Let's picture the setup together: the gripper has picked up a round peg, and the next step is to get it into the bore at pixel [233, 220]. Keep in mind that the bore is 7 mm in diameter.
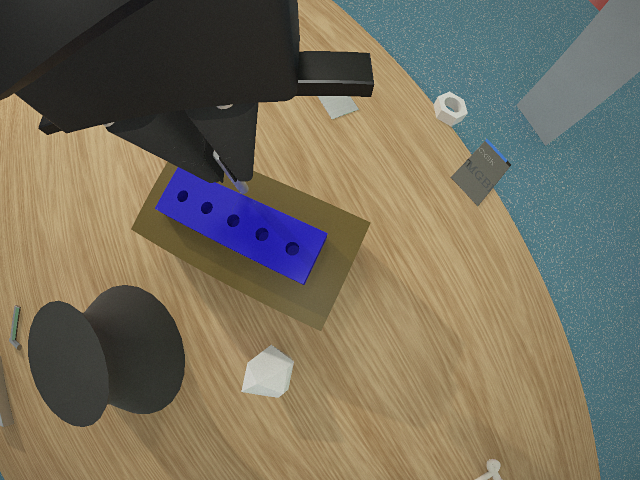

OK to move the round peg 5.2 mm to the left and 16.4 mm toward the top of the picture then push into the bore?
Not yet. That move goes the wrong way. Shift the round peg 5.2 mm to the left and 16.4 mm toward the bottom of the picture. Then push it straight in.
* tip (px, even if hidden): (243, 189)
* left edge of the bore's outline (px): (226, 220)
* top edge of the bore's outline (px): (233, 214)
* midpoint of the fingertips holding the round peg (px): (229, 173)
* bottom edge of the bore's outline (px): (232, 227)
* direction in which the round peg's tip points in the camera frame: [0.00, 0.16, 0.99]
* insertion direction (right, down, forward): [0.00, 0.18, 0.98]
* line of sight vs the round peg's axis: 24°
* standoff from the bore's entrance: 2.1 mm
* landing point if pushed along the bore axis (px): (244, 190)
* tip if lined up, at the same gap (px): (232, 219)
